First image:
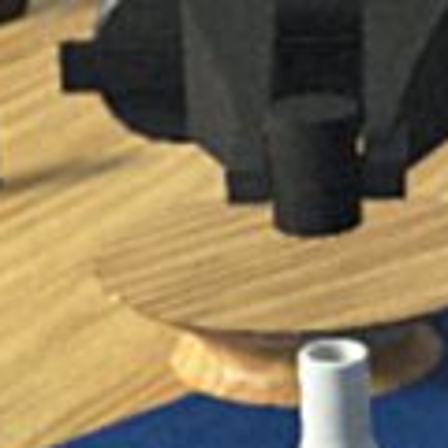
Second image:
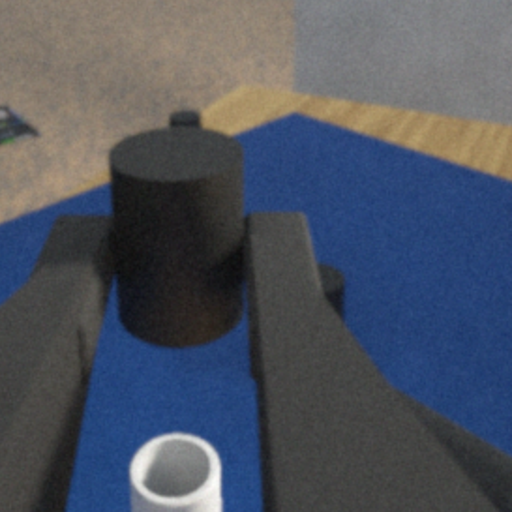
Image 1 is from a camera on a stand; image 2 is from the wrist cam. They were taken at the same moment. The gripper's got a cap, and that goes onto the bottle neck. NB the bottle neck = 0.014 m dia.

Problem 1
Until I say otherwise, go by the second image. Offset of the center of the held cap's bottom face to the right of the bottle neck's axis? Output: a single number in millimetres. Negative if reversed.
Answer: +2.0
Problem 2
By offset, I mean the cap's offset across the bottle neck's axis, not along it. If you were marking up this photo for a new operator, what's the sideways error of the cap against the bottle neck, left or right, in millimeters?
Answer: Right, 2.0 mm
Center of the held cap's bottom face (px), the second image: [181, 308]
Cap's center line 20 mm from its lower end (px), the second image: [177, 183]
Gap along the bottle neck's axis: 28.5 mm
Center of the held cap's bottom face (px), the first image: [318, 223]
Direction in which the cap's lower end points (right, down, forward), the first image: [0.04, 0.95, 0.32]
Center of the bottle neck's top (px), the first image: [334, 352]
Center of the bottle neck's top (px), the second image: [174, 467]
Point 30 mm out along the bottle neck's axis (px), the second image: [167, 299]
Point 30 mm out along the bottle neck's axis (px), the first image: [328, 216]
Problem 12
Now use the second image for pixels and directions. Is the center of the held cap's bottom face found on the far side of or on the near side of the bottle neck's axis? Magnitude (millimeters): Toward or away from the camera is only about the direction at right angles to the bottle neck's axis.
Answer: Near side, 0.2 mm
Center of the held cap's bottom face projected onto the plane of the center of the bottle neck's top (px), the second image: [187, 467]
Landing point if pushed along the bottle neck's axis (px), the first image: [324, 352]
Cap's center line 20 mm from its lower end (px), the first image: [314, 130]
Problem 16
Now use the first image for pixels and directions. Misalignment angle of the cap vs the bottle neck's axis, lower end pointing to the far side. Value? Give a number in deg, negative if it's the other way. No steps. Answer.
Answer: 0
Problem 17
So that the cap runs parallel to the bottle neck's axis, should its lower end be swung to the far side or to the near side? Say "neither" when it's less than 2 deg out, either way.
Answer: neither
